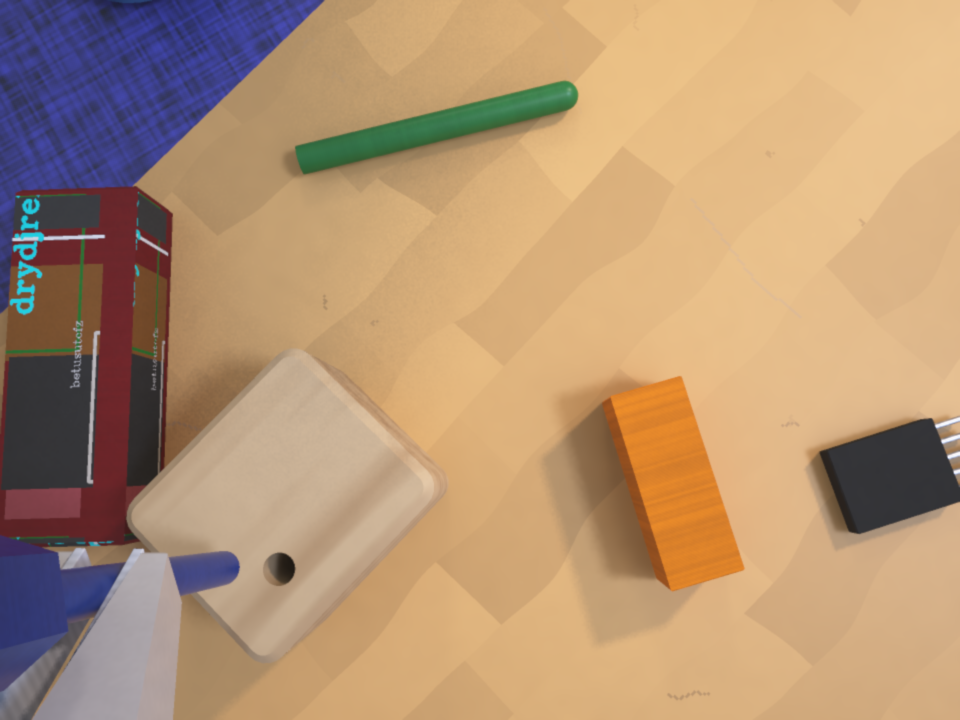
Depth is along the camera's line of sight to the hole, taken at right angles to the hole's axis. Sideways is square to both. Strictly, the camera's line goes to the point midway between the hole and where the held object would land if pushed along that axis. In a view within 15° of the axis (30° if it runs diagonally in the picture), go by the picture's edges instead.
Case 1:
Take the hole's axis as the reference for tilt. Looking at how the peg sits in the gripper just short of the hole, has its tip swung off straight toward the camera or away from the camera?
Its tip has swung 3° away from the camera.
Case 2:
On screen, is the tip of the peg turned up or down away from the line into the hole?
down
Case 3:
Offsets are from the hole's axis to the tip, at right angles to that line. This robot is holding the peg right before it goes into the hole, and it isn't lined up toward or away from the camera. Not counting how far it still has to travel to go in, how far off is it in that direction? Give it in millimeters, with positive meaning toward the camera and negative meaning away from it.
-4.9 mm
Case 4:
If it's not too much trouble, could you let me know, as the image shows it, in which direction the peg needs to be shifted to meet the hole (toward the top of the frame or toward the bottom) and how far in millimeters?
Toward the bottom of the frame, 3.8 mm
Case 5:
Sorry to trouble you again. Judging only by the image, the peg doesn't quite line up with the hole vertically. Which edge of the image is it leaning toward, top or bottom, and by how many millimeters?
Top, 3.8 mm
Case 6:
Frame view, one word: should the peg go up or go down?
down
